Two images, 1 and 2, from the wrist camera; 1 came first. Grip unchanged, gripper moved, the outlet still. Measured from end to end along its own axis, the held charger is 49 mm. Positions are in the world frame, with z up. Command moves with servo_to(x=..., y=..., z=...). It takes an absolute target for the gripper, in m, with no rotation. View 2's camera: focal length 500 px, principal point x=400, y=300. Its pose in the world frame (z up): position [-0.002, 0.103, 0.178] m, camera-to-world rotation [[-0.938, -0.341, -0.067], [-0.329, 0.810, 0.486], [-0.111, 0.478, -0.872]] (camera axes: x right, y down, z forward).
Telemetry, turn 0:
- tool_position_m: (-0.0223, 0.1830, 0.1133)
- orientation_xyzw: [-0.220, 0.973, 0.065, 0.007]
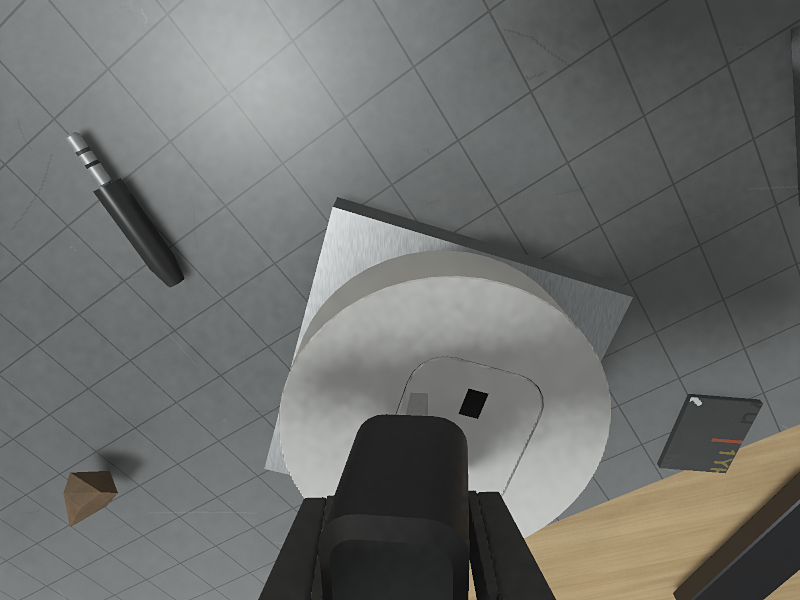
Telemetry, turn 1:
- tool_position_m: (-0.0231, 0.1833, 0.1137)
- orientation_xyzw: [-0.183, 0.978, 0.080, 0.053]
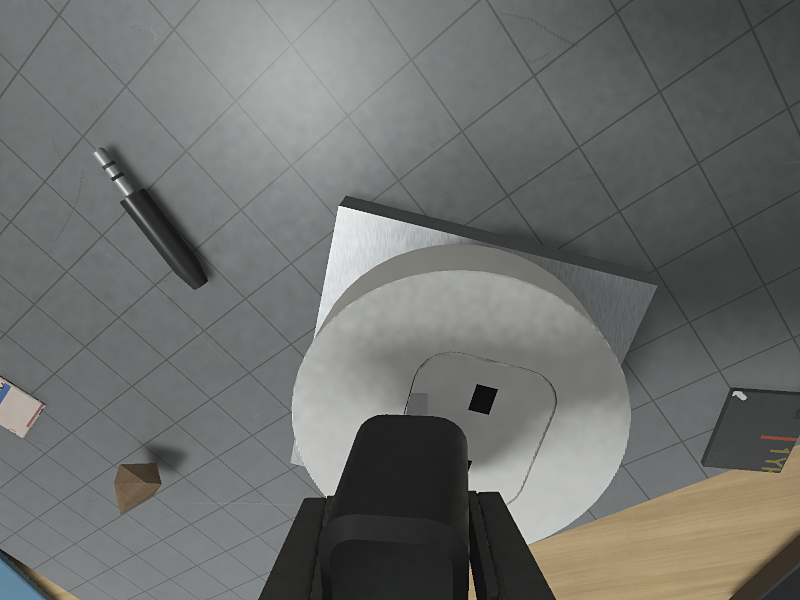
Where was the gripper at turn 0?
(-0.0223, 0.1830, 0.1133)
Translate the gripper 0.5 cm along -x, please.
servo_to(x=-0.0281, y=0.1833, z=0.1137)
